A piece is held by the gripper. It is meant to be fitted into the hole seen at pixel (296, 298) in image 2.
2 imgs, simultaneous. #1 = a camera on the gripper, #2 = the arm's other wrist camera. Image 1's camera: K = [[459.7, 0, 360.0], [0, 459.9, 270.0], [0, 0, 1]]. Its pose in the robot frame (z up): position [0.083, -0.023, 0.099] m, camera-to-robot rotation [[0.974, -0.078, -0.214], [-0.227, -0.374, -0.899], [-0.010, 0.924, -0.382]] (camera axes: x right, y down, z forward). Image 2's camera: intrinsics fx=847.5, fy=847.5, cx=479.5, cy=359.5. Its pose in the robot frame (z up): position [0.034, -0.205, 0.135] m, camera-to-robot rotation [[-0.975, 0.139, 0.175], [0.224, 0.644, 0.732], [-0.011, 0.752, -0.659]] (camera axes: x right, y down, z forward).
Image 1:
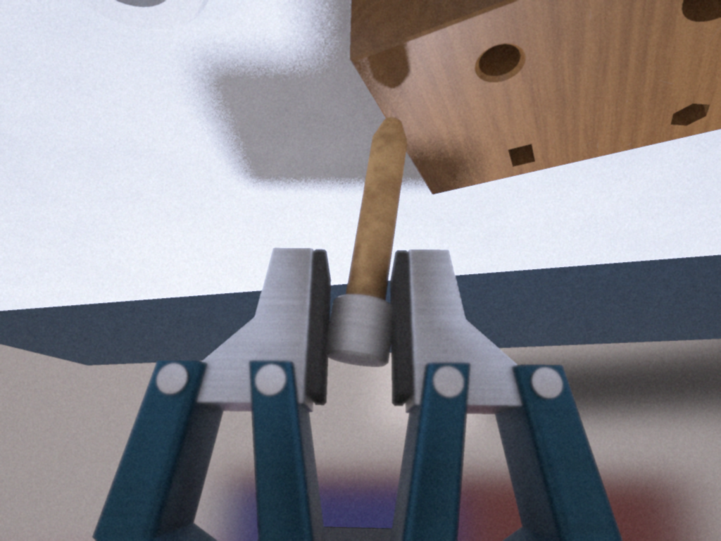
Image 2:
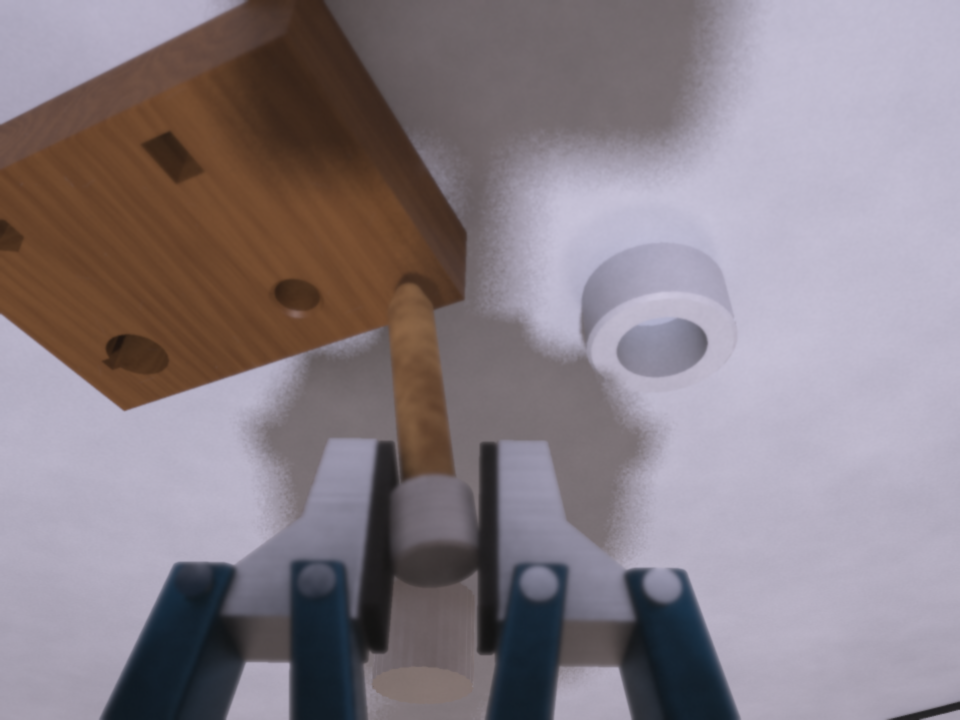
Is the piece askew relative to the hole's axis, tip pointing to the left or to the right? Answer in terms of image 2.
Left

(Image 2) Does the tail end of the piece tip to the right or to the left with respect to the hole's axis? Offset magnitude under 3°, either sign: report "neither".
Right

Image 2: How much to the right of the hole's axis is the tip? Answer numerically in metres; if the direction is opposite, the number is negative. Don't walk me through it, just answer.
0.020

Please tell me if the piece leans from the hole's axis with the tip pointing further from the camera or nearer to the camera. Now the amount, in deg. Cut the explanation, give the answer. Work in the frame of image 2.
3.3° further

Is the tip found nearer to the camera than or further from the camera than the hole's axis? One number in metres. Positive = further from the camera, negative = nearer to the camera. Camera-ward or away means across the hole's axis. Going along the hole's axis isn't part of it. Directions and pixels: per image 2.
-0.014
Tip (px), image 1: (392,123)
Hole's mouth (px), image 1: (499,63)
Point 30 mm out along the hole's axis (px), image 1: (516,183)
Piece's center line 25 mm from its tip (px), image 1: (377,221)
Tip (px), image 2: (408,292)
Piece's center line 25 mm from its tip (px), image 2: (419,400)
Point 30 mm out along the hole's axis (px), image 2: (269,424)
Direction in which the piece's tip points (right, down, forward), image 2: [-0.13, -0.73, 0.67]
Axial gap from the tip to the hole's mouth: 0.008 m
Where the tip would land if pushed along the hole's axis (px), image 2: (411,261)
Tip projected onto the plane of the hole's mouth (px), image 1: (391,96)
